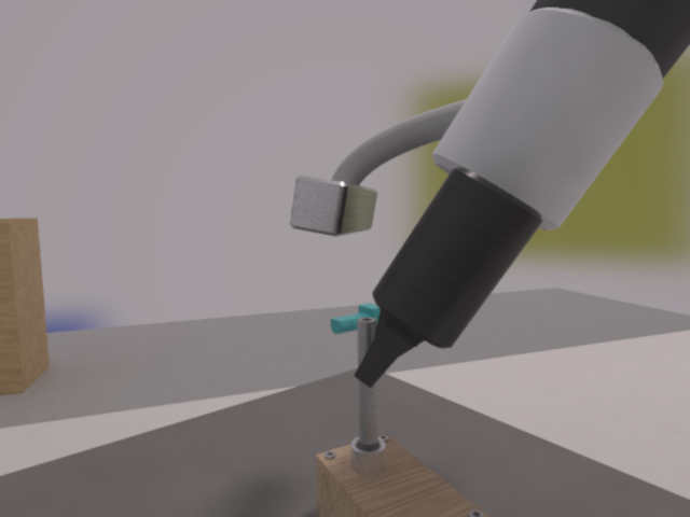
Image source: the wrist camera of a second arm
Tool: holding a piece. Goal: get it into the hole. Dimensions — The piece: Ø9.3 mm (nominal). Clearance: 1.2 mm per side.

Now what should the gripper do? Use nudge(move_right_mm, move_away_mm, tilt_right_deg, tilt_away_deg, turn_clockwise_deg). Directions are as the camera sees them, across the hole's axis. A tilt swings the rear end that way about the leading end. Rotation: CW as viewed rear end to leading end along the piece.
nudge(-0.2, -1.0, 0, 0, 0)
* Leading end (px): x=368, y=439
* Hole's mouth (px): x=368, y=444
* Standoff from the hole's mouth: 1.7 mm
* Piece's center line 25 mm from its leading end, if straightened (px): x=367, y=391
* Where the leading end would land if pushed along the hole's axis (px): x=368, y=443
